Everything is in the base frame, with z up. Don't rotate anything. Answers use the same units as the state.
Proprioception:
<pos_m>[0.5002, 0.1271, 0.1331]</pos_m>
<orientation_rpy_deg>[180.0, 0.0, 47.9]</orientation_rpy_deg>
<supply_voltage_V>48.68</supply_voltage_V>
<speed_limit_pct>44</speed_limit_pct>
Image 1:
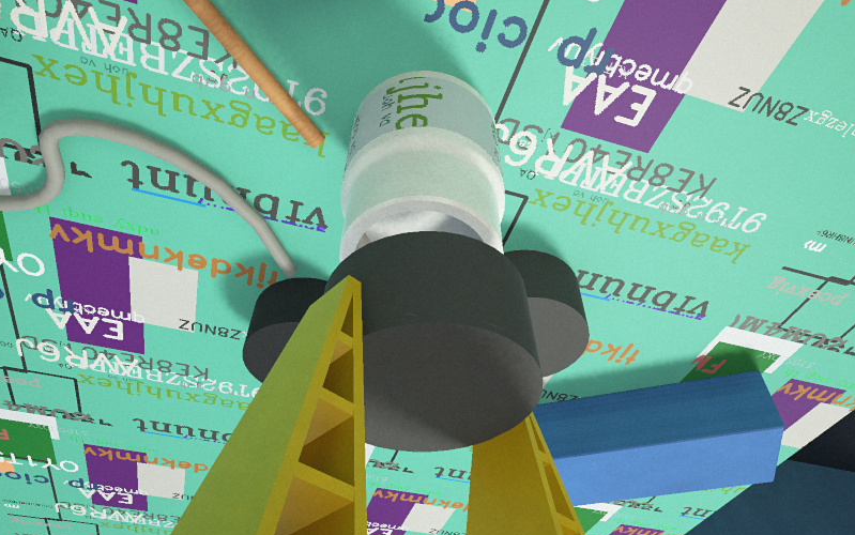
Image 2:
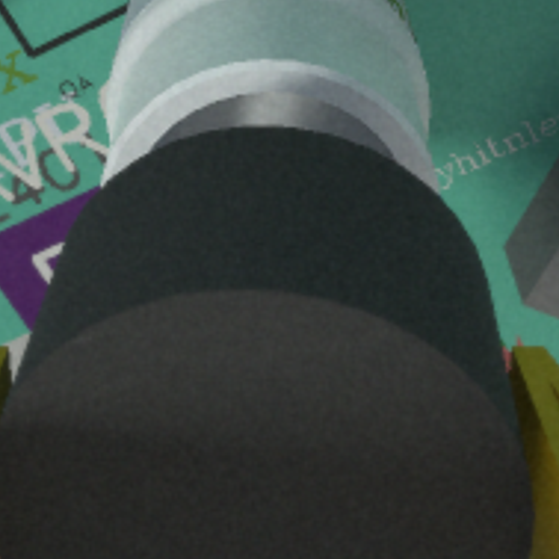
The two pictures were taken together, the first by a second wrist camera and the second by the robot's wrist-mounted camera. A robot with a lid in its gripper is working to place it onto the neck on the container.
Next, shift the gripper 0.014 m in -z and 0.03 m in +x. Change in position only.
[0.0300, 0.0000, -0.0140]
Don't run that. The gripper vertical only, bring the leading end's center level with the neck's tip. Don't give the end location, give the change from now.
[0.0000, 0.0000, -0.0149]
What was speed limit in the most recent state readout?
44%
